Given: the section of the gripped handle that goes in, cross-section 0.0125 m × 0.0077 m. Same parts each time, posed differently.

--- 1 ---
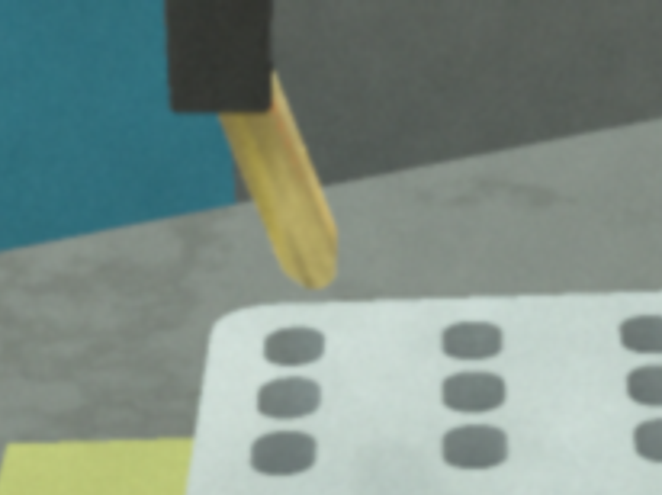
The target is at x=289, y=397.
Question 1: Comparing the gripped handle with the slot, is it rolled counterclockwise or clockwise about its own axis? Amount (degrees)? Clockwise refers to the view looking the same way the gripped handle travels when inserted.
0 deg
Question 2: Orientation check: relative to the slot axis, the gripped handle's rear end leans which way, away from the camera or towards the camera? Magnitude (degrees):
Towards, 11 deg
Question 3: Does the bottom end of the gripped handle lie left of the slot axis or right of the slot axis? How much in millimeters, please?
Right, 5 mm
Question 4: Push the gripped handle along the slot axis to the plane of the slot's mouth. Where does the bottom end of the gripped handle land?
x=326, y=391
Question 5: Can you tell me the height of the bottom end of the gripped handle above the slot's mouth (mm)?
17 mm

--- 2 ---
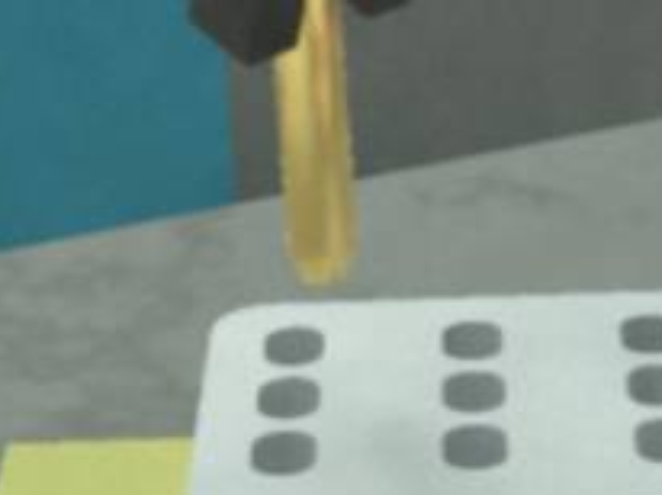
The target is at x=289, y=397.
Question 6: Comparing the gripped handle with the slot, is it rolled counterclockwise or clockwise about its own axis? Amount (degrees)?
Clockwise, 15 deg
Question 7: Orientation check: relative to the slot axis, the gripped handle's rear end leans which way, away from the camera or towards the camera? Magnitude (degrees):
Away, 10 deg
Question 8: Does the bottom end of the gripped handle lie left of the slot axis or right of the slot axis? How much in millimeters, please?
Right, 6 mm
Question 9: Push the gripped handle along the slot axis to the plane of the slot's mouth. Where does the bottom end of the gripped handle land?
x=332, y=382
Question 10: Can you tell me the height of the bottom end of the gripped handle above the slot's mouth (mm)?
16 mm

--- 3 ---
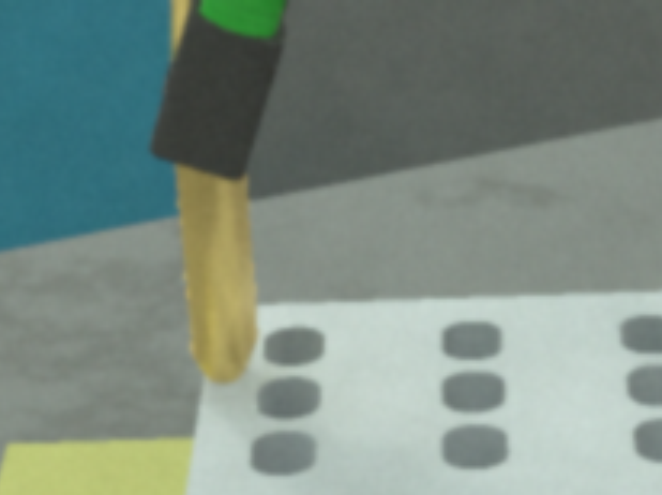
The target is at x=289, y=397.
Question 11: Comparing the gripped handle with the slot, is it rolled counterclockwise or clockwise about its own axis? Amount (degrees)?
Clockwise, 14 deg
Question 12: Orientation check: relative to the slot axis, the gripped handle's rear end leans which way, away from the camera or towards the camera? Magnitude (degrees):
0 deg
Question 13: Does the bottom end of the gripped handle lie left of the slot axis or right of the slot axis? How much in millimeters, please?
Left, 8 mm
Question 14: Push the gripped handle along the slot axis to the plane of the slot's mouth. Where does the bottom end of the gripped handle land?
x=228, y=376
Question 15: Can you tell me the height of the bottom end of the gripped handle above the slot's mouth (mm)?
1 mm
